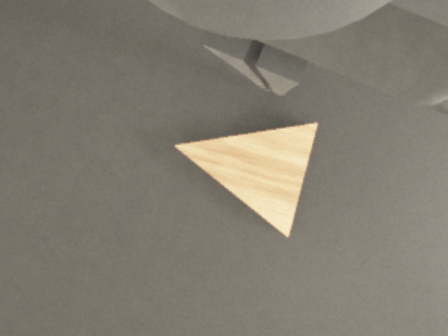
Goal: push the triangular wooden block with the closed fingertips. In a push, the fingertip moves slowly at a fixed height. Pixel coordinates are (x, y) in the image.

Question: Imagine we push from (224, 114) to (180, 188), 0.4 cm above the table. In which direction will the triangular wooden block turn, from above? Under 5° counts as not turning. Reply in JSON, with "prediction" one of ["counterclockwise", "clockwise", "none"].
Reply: {"prediction": "counterclockwise"}
